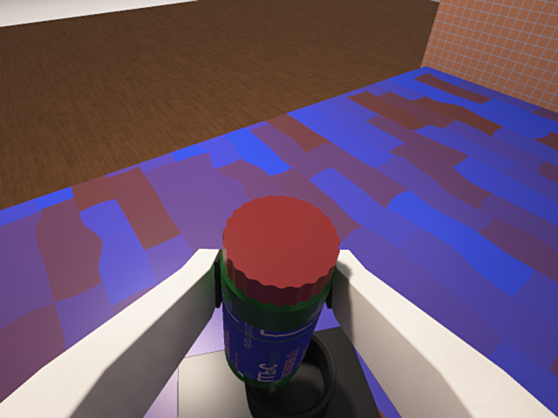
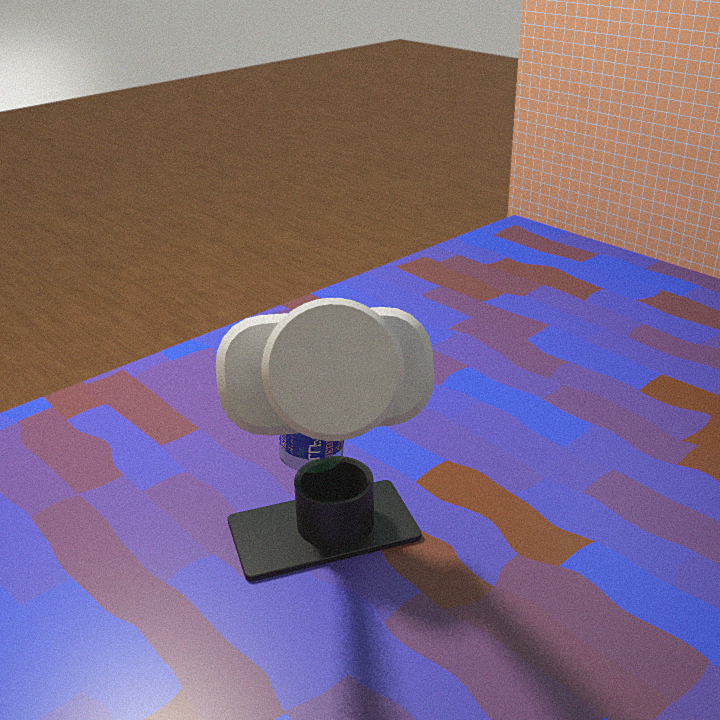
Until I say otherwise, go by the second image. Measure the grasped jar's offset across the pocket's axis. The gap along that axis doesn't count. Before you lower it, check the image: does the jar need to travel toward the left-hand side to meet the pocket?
No

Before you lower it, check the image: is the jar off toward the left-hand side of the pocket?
Yes

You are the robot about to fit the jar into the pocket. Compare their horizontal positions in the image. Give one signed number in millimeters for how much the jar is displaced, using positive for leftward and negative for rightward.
+15.6 mm

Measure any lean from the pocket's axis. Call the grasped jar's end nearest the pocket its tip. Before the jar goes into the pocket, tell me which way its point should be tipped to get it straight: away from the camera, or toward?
Toward

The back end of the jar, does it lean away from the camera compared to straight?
No

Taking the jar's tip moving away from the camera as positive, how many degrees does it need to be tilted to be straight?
-1.9°

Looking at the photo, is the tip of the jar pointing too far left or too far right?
It's pointing too far left.

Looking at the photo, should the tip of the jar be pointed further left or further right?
It should be pointed further right.

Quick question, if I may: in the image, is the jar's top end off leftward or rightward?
It is off 4.7° rightward.

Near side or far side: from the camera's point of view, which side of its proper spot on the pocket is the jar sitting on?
Far side

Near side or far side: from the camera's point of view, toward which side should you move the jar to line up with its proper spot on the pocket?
Near side

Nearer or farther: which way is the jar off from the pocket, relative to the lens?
Farther
